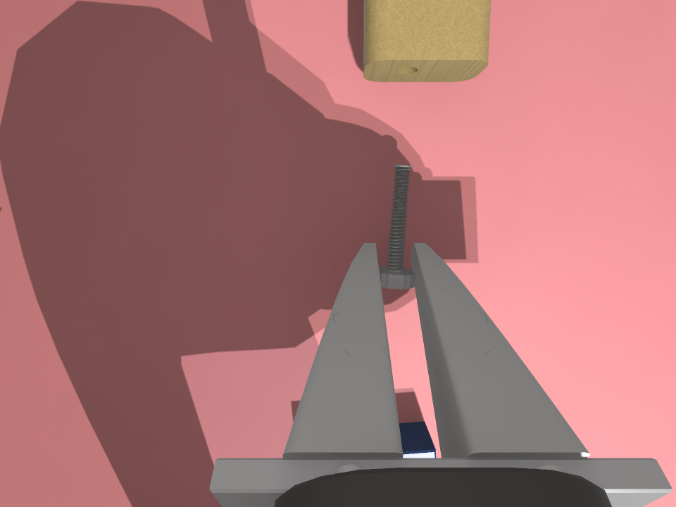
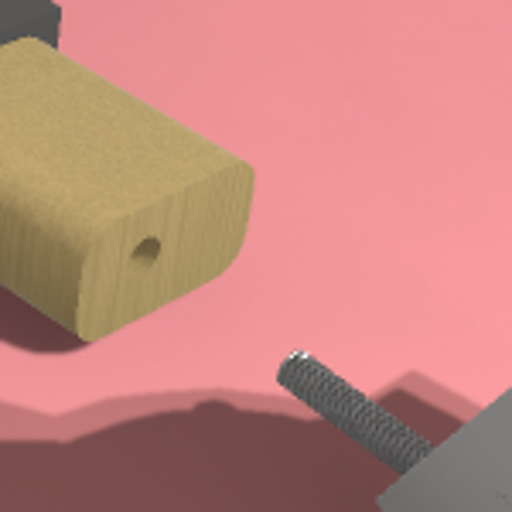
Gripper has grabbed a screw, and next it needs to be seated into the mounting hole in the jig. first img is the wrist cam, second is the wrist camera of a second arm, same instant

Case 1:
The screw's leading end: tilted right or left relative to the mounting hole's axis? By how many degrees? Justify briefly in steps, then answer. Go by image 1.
Leading end at [402, 165]
30 mm back along its center line: [395, 256]
If it were straight, that would be at [401, 257]
The difference has a component of 5.4 px left
At about 3.01 px/mm, that's 5.4 / 3.01 = 1.8 mm
Its back end leans asin(1.8 / 30) = 3° that way, so its leading end points right
Final answer: Right, 3 deg
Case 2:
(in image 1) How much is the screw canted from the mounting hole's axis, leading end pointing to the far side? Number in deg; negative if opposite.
-1
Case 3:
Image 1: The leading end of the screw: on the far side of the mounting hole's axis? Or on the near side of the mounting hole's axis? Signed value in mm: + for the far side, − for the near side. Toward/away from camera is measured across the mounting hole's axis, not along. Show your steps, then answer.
Image 1: leading end at [402, 165], mounting hole at [406, 70]
Image 2: leading end at [290, 366], mounting hole at [143, 257]
Let g be the gap along the axis, d the offset away from image 1's camera, and s the offset to the right in image 1
s ≈ -0.6 mm
In image 1 it looks 28.0 mm out along the axis: 0.95 g + 0.3 d = 28.0
In image 2 it looks 1.8 mm across the axis (down is positive): 0.64 d - 0.77 s = 1.8
Solving: g = 28.8 mm, d = 2.1 mm
Final answer: 2.1
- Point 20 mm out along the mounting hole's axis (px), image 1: [405, 137]
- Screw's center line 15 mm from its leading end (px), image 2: [369, 425]
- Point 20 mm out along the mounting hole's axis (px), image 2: [247, 323]
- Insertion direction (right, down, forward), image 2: [-0.70, -0.50, 0.50]
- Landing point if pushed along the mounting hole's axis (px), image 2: [141, 270]
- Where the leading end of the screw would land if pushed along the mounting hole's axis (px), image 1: [404, 72]
